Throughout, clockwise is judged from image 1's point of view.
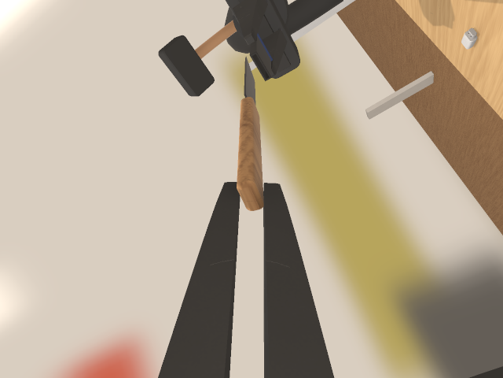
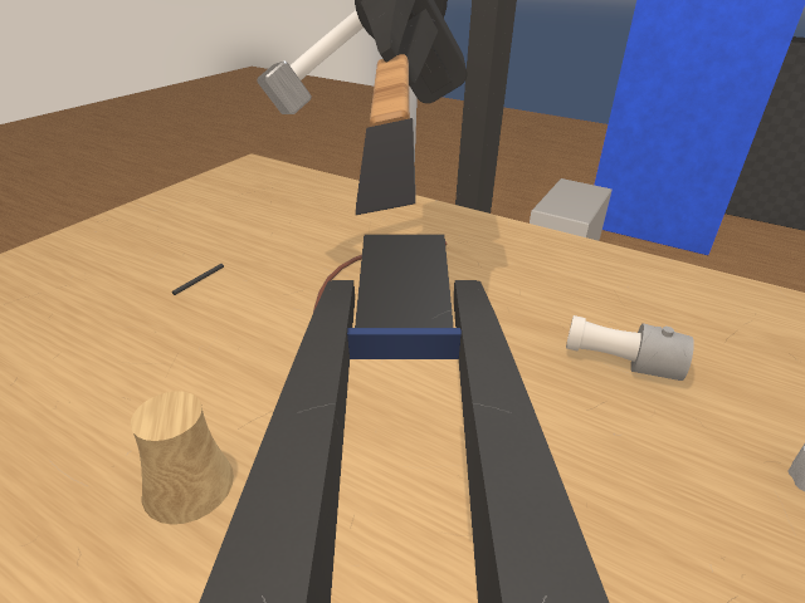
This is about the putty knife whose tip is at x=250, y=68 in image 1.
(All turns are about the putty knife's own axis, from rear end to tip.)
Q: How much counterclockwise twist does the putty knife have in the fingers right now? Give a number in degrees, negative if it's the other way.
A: 20.2
